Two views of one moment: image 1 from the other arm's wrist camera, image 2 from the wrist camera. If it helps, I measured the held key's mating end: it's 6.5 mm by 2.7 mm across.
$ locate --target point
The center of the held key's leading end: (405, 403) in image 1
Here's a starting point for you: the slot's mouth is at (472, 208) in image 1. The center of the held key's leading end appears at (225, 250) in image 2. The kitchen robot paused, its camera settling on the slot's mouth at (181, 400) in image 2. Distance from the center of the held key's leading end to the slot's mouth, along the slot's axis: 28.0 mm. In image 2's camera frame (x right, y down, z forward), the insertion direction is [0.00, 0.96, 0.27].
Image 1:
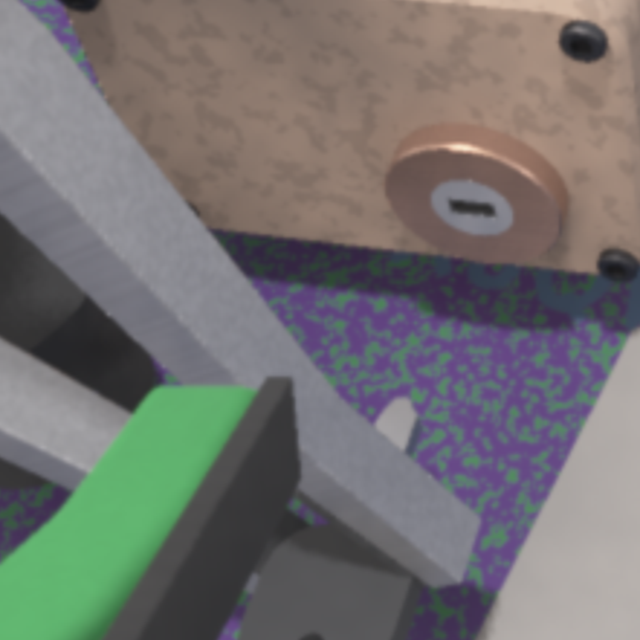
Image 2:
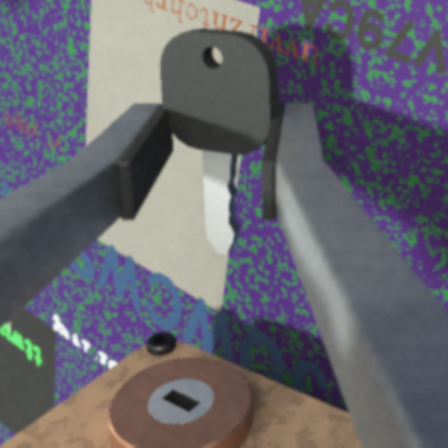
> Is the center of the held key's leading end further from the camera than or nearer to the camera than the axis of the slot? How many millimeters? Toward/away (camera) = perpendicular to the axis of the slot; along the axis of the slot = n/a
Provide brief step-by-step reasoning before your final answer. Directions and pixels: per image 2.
Image 2: tip at (225, 250), slot at (181, 400)
Image 1: tip at (405, 403), slot at (472, 208)
Let g be the gap along the axis, d the offset away from image 2's camera, and s the offset to the right in image 2
s ≈ 9.7 mm
In image 2 it looks 25.1 mm out along the axis: 0.78 g + 0.62 d - 0.03 s = 25.1
In image 1 it looks 0.7 mm across the axis (right is positive): 0.9 d - 0.43 s = 0.7
Solving: g = 28.3 mm, d = 5.4 mm
So: Further, 5.4 mm
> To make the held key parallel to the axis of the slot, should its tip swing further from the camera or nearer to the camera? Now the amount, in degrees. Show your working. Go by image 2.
Tip at (225, 250)
30 mm back along its center line: (219, 99)
If it were straight, that would be at (219, 99)
The difference has a component of 0.3 px further from the camera
At about 1.55 px/mm, that's 0.3 / 1.55 = 0.2 mm
Its back end leans asin(0.2 / 30) = 0° that way
So: 0°
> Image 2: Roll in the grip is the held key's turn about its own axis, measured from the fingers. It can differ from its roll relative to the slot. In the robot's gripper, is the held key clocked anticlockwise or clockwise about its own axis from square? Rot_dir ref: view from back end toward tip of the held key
Clockwise
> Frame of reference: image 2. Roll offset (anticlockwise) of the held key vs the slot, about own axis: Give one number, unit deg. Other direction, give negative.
11
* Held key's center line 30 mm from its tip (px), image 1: (335, 596)
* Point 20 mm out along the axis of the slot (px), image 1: (432, 316)
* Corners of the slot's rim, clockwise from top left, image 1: (447, 198), (493, 203), (497, 218), (451, 212)
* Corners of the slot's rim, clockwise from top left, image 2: (161, 398), (173, 388), (201, 402), (189, 412)
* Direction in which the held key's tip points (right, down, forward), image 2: [0.00, 0.96, 0.26]
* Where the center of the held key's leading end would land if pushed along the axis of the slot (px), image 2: (230, 376)
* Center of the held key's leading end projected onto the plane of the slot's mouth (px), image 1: (461, 250)
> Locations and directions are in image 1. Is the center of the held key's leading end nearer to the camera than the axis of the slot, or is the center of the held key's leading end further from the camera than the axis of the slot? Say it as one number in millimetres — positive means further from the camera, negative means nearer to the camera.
11.1
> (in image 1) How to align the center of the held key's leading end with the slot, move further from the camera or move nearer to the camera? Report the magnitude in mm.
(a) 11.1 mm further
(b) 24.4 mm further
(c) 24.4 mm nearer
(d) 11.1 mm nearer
d
